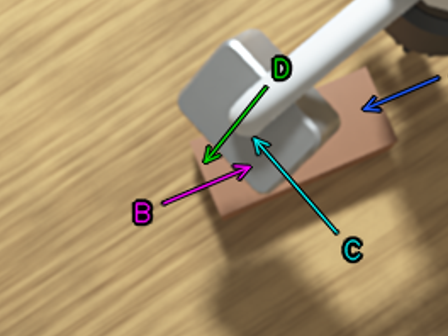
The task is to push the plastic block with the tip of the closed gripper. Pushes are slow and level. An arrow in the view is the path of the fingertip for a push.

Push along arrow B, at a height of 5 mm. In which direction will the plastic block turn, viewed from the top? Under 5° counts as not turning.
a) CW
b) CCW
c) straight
c
